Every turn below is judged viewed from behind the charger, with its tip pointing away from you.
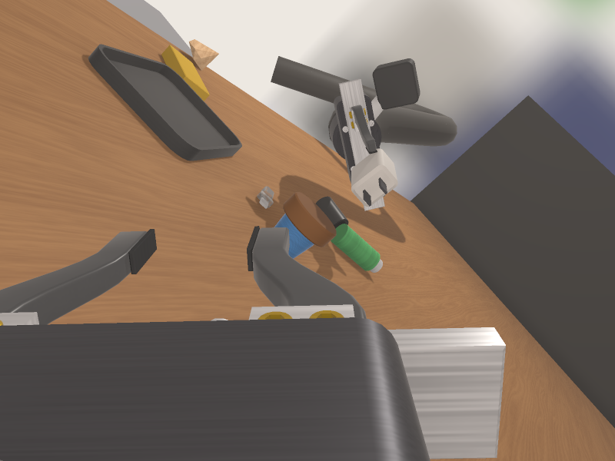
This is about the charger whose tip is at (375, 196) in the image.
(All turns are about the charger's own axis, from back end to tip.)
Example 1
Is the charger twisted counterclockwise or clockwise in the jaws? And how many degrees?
Clockwise, 28.2 degrees
